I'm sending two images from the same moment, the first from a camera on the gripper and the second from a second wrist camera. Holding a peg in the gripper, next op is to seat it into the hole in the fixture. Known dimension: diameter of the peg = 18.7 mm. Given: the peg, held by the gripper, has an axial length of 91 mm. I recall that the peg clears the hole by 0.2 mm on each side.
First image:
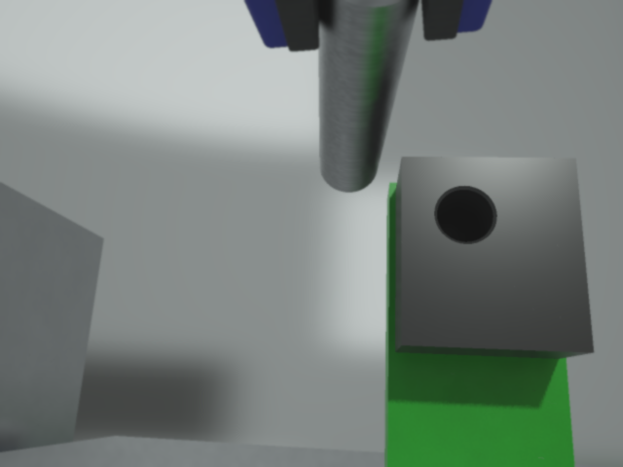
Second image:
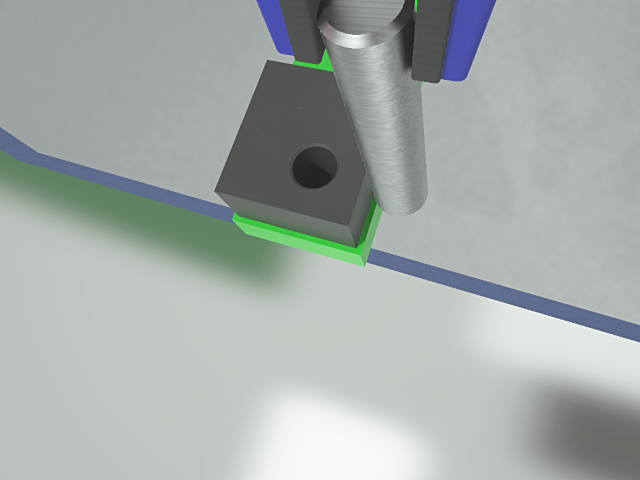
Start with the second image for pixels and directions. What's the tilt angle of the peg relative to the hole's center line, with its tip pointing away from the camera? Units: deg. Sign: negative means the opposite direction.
-1.8
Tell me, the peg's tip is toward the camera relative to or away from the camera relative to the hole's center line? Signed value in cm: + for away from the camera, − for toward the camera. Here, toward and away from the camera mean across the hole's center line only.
-2.87
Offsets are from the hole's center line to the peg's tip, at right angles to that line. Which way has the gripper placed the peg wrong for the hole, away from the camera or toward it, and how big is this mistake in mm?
Toward the camera, 28.7 mm.
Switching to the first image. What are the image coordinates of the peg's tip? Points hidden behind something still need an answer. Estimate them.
[348, 167]
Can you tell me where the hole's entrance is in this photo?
[465, 214]
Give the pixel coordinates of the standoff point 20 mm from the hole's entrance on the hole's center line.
[477, 194]
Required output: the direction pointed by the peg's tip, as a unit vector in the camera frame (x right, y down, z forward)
[0.02, 0.28, 0.96]
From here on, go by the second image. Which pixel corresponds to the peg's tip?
[401, 193]
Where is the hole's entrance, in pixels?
[314, 166]
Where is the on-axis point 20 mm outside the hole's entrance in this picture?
[304, 143]
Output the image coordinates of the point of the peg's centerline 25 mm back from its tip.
[395, 161]
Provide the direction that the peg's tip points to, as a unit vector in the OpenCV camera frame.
[0.23, 0.31, 0.92]
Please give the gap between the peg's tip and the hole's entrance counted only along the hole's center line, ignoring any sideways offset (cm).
1.74
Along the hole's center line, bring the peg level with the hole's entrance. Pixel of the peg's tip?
[402, 210]
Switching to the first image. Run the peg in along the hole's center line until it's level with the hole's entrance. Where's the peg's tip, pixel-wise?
[349, 186]
